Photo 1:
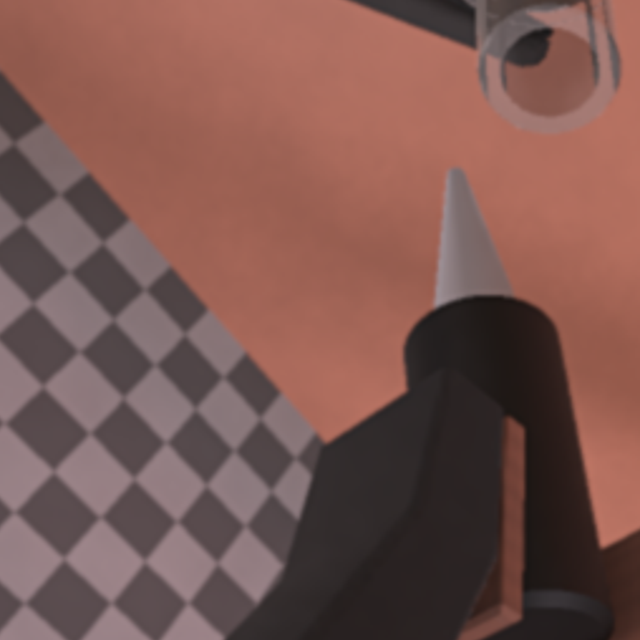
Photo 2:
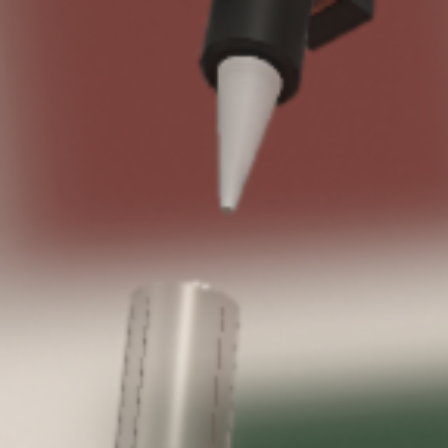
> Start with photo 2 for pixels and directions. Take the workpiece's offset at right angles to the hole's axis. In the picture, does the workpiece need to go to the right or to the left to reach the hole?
It needs to go to the left.
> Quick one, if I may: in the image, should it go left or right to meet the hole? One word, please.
left
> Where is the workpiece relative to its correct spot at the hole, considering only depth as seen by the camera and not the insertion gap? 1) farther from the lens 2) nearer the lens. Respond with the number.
2
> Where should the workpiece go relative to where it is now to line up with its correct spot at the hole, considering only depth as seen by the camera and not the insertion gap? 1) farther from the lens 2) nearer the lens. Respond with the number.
1
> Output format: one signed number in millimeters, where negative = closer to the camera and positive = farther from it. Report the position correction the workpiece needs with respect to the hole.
11.8
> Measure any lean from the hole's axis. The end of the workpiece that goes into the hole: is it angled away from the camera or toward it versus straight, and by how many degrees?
Toward the camera, 5°
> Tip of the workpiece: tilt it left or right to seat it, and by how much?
Right by 4°
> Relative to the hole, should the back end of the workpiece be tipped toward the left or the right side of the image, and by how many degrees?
Toward the left side, 4 degrees
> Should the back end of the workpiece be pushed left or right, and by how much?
Left, 4°
